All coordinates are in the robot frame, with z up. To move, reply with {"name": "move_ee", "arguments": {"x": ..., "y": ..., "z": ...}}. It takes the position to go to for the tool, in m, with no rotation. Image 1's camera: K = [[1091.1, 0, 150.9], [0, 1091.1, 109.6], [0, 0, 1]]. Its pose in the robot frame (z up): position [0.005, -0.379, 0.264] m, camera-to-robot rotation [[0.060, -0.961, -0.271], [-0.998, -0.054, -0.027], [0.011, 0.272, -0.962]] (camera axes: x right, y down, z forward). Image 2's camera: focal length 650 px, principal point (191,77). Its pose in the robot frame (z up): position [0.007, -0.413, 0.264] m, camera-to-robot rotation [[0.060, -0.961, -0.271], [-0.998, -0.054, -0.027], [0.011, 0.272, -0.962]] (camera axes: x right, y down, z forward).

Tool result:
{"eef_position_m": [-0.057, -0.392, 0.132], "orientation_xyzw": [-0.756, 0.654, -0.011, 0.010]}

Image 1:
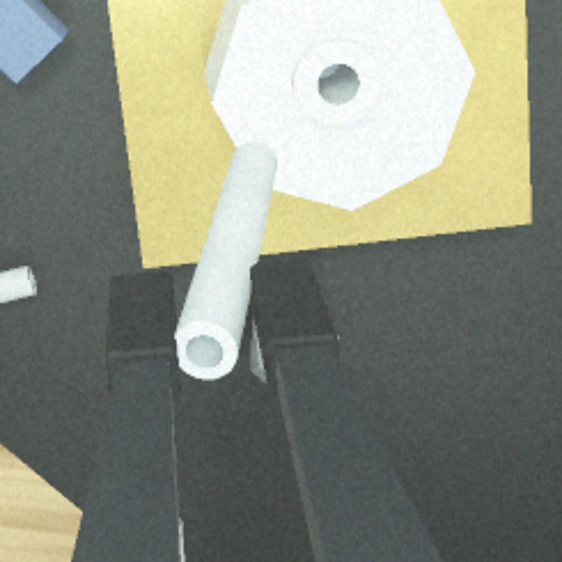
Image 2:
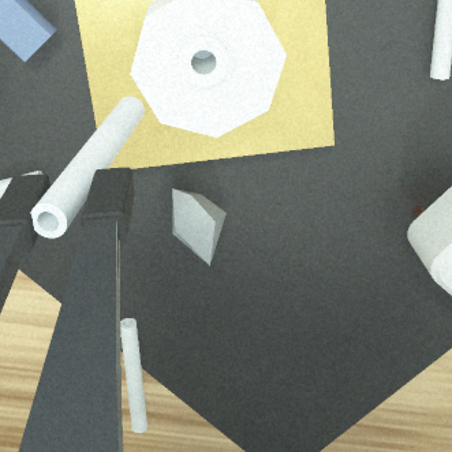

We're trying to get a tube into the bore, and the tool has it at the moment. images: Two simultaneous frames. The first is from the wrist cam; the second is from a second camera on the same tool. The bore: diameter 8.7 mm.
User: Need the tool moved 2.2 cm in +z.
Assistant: {"name": "move_ee", "arguments": {"x": -0.057, "y": -0.392, "z": 0.154}}
